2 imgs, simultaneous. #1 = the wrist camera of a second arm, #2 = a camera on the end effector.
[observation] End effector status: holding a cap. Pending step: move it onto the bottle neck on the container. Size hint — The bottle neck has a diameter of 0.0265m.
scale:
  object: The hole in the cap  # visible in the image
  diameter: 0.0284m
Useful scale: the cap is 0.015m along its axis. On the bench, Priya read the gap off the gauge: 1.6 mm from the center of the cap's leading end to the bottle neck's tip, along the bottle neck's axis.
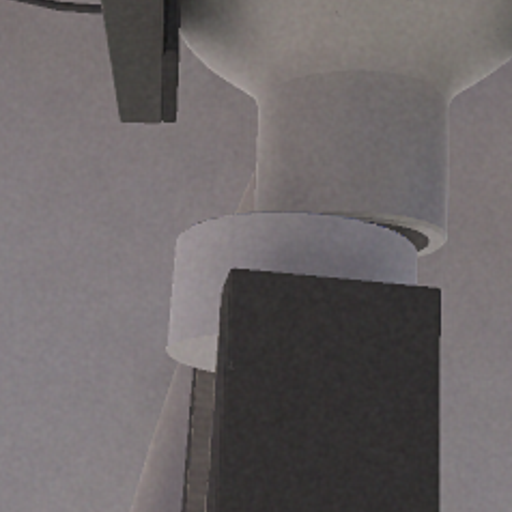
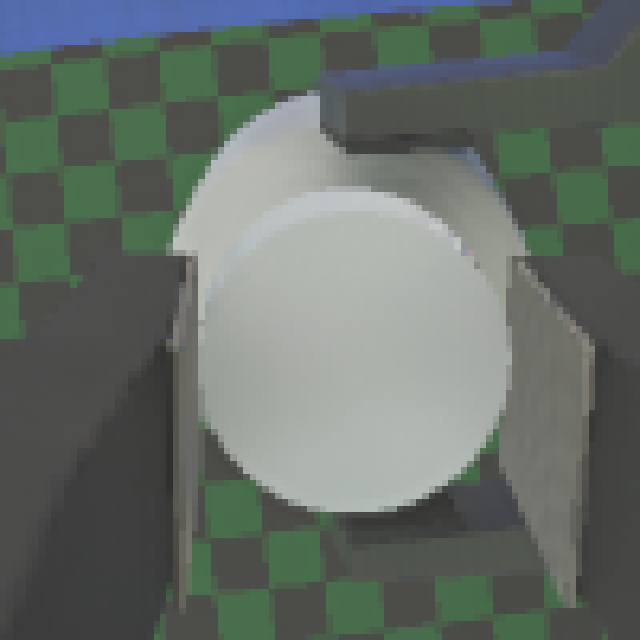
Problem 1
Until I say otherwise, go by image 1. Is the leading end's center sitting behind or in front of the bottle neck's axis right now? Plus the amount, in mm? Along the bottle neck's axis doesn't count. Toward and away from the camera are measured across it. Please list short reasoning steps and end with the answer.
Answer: Image 1: leading end at (295, 250), bottle neck at (349, 242)
Image 2: leading end at (346, 330), bottle neck at (349, 386)
Let g be the gap along the axis, d the offset away from image 1's camera, and s the offset to the right in image 1
s ≈ -7.4 mm
In image 1 it looks 1.3 mm out along the axis: 0.97 g + 0.25 d + 0.01 s = 1.3
In image 2 it looks -0.2 mm across the axis (right is positive): -0.99 d + 0.15 s = -0.2
Solving: g = 1.7 mm, d = -0.9 mm
Final answer: In front, 0.9 mm
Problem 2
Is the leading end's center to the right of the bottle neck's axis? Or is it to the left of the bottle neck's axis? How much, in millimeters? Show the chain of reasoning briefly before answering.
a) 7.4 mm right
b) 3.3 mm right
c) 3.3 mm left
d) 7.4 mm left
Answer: Leading end at (295, 250), bottle neck at (349, 242)
Gap along the axis ≈ 1.6 mm
Pushed straight on, it lands at (295, 239)
Its miss has a component of 53.6 px to the left
Scale that way ≈ 7.27 px/mm
Offset = 53.6 / 7.27 = 7.4 mm
Final answer: d
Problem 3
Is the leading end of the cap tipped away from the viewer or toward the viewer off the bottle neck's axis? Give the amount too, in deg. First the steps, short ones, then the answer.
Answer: If it were straight, the cap would be seen about 76° from end-on
It's seen about 73° from end-on
Its rear end leans 76 - 73 = 3° toward the viewer, so its leading end points away from the viewer
Final answer: Away, 3°
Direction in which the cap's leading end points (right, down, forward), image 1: [0.08, -0.97, 0.23]
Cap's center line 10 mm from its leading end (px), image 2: (352, 352)
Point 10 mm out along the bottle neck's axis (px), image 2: (350, 415)
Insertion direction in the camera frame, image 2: [0.05, -0.31, 0.95]
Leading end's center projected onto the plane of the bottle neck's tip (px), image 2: (346, 326)
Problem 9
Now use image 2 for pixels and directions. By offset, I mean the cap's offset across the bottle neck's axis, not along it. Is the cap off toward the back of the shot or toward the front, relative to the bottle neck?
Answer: Toward the front
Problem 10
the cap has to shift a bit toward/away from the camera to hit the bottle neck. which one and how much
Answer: away, 7.4 mm
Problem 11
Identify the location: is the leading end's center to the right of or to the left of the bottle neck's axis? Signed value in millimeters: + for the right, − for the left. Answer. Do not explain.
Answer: -0.2
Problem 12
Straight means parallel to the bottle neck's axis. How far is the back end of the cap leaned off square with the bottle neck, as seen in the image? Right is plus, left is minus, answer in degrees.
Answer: 3°
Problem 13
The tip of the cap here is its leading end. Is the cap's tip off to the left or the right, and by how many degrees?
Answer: The left, 3°
